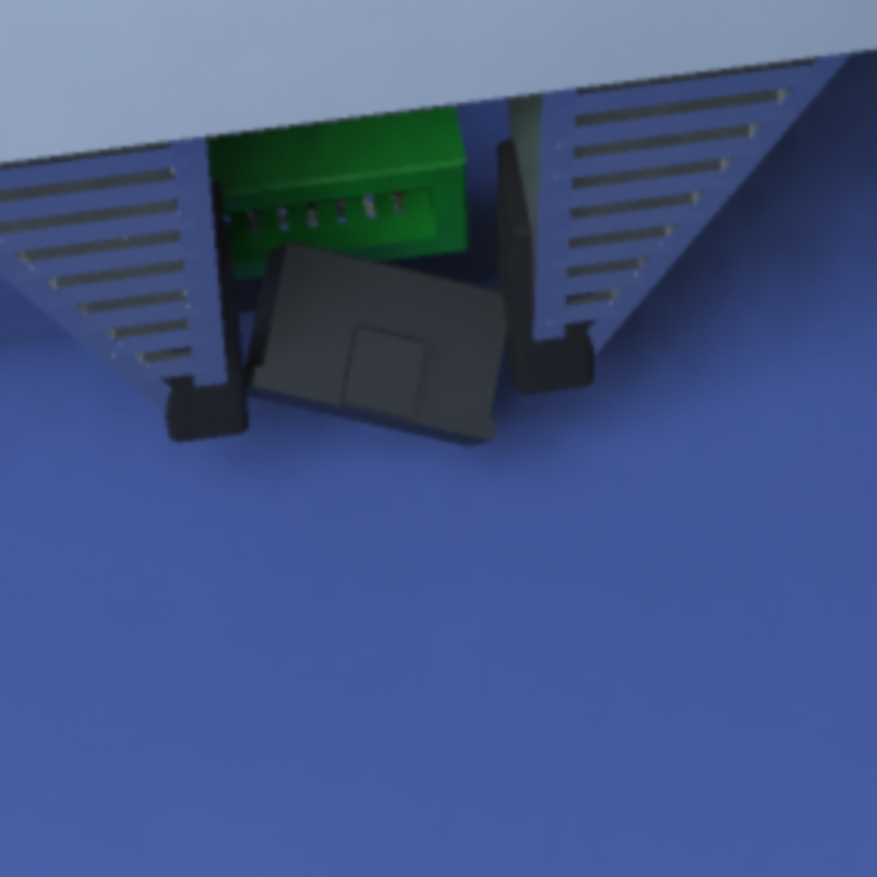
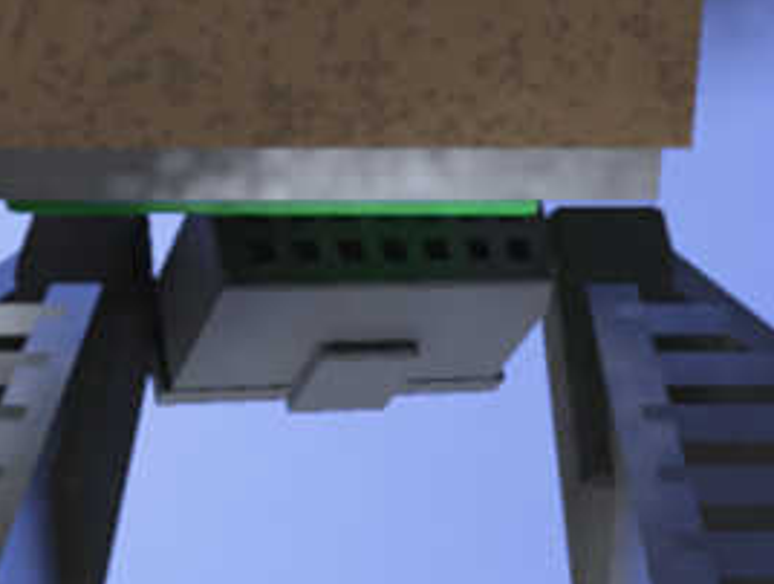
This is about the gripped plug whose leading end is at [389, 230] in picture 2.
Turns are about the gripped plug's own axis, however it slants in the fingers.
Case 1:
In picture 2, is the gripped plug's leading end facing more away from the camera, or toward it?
toward

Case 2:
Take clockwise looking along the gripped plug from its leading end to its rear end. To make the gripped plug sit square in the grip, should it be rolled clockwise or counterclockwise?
clockwise

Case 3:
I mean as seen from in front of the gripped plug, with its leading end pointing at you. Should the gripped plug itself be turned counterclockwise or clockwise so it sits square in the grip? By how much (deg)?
clockwise, 13°
